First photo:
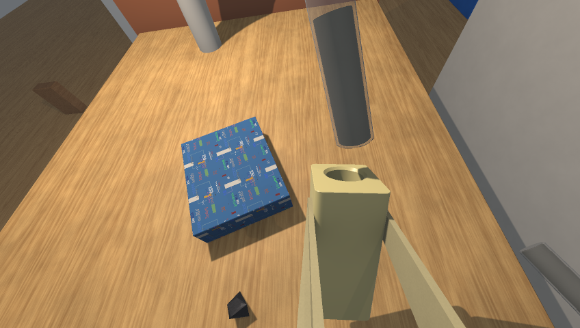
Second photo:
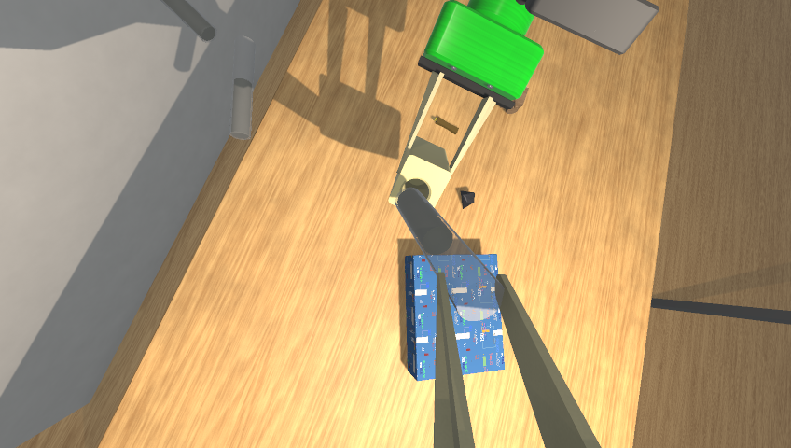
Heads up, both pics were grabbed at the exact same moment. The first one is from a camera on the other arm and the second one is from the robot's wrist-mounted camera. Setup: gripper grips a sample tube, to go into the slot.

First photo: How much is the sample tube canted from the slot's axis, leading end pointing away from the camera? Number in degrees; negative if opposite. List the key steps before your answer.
If it were straight, the sample tube would be seen about 79° from end-on
It's seen about 68° from end-on
Its rear end leans 79 - 68 = 11° closer to the camera, so its leading end points farther from the camera
=> 11
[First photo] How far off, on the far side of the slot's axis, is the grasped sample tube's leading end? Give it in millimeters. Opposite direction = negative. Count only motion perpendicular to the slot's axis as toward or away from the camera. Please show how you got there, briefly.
The first photo: leading end at (354, 141), slot at (344, 173)
The second photo: leading end at (408, 200), slot at (415, 192)
Let g be the gap along the axis, d the offset away from the first photo's camera, and s the offset to the right in the first photo
s ≈ 4.5 mm
In the first photo it looks 22.0 mm out along the axis: 0.94 g + 0.34 d - 0.01 s = 22.0
In the second photo it looks 7.3 mm out along the axis: 0.34 g + 0.79 d - 0.51 s = 7.3
Solving: g = 22.6 mm, d = 2.4 mm
=> 2.4
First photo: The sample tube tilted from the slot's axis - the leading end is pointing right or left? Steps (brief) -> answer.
Leading end at (354, 141)
50 mm back along its center line: (340, 62)
If it were straight, that would be at (362, 59)
The difference has a component of 21.7 px left
At about 1.77 px/mm, that's 21.7 / 1.77 = 12.3 mm
Its rear end leans asin(12.3 / 50) = 14° that way, so its leading end points right
=> Right
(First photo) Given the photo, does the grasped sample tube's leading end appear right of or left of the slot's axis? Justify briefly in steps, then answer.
Leading end at (354, 141), slot at (344, 173)
Gap along the axis ≈ 22.5 mm
Pushed straight in, it lands at (351, 172)
Its miss has a component of 6.6 px right
Scale that way ≈ 1.48 px/mm
Offset = 6.6 / 1.48 = 4.5 mm
=> Right
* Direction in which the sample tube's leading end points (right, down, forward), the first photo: [0.29, 0.87, 0.41]
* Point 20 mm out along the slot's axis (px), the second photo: (414, 200)
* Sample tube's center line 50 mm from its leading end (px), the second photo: (426, 224)
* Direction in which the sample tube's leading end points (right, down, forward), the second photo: [-0.22, -0.43, 0.88]
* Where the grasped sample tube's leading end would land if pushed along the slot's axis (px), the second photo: (410, 191)
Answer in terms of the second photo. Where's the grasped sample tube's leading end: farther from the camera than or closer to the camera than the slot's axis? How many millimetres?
Closer, 0.4 mm
